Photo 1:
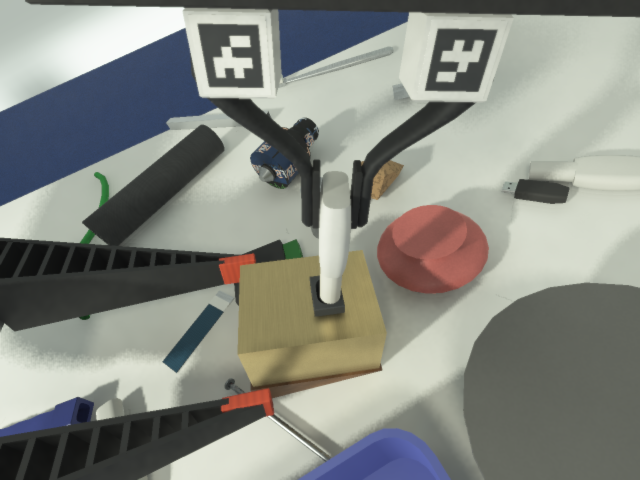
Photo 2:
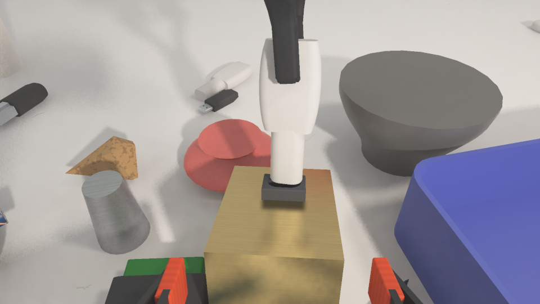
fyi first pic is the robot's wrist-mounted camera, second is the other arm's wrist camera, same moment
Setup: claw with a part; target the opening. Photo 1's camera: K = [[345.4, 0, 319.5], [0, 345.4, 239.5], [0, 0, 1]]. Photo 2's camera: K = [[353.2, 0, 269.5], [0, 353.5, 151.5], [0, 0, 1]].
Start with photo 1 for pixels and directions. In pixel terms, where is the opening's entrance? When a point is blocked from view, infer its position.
[326, 290]
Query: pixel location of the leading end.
[329, 291]
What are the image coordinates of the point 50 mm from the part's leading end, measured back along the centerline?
[335, 196]
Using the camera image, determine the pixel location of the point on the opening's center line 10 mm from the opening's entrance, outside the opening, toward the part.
[325, 275]
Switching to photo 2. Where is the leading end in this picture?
[286, 179]
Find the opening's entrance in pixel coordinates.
[284, 181]
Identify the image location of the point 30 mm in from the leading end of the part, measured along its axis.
[289, 105]
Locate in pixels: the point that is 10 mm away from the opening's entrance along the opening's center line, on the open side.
[284, 158]
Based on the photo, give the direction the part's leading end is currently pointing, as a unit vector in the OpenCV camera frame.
[-0.02, 0.92, 0.39]
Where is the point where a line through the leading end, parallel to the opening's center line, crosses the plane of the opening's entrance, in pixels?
[286, 180]
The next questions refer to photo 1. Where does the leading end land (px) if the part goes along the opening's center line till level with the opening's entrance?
[329, 291]
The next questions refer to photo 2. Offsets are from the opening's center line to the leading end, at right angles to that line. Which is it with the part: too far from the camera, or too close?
Too far from the camera, 1 mm.
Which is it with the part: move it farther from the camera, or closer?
Move it closer to the camera, 1 mm.
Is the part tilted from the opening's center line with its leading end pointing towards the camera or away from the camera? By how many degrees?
towards, 3°
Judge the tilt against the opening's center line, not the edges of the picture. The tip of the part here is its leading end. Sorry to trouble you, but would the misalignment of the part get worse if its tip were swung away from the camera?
No
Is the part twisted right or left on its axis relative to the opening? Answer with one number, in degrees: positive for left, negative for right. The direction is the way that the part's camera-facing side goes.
8
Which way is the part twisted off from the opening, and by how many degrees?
Clockwise, 8°
